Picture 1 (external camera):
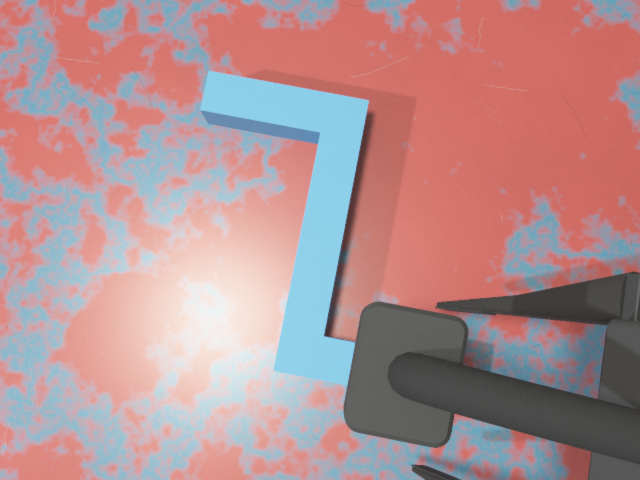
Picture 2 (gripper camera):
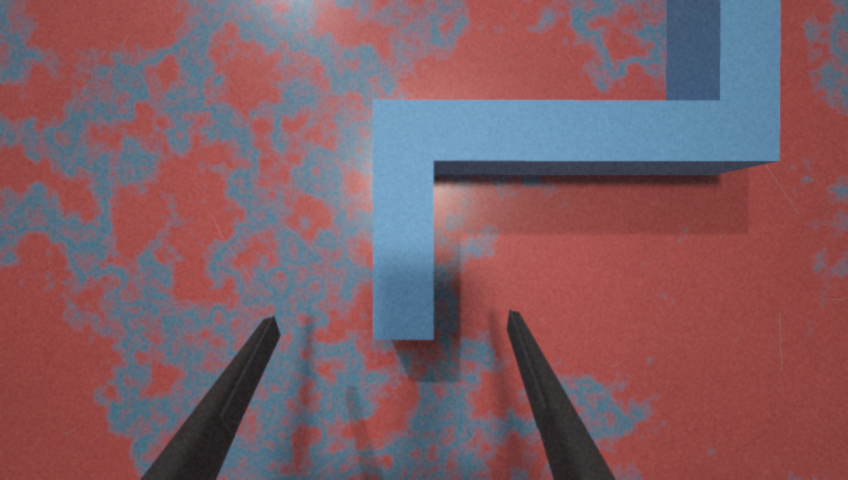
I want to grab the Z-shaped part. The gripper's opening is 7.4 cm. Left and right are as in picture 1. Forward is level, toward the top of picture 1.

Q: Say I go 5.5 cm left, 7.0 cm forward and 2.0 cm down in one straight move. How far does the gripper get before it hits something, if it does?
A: About 4.6 cm
